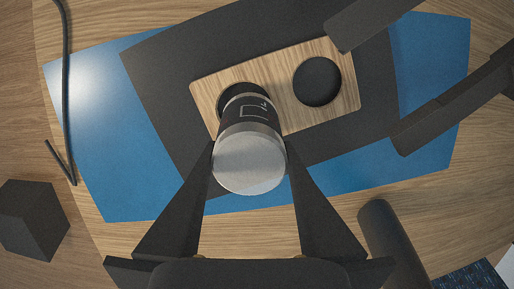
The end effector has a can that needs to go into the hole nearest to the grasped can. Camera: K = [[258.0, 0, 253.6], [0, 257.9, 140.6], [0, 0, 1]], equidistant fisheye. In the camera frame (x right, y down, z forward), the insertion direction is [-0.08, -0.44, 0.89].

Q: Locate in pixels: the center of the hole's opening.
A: (244, 109)
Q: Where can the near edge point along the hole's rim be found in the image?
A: (240, 82)
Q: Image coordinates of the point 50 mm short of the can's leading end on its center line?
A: (249, 144)
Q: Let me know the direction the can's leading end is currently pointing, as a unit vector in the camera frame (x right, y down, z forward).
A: [-0.01, -0.48, 0.88]
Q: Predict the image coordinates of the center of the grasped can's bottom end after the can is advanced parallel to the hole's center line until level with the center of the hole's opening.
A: (248, 112)
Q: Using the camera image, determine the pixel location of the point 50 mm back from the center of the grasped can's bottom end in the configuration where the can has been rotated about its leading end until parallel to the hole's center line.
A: (254, 141)
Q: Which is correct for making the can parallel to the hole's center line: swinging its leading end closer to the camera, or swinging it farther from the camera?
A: Farther
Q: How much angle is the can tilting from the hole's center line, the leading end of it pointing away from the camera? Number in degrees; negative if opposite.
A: -2
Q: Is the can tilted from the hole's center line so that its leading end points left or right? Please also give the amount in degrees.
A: Right, 5°
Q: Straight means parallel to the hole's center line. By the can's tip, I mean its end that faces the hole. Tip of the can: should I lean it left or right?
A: Left.
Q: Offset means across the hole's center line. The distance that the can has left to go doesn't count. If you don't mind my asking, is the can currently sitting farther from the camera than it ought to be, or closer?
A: farther
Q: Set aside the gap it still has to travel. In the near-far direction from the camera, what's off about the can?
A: It's too far from the camera.
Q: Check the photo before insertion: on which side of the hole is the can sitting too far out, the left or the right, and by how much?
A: The right, 3 mm
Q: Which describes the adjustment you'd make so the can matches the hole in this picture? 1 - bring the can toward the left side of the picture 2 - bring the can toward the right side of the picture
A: 1
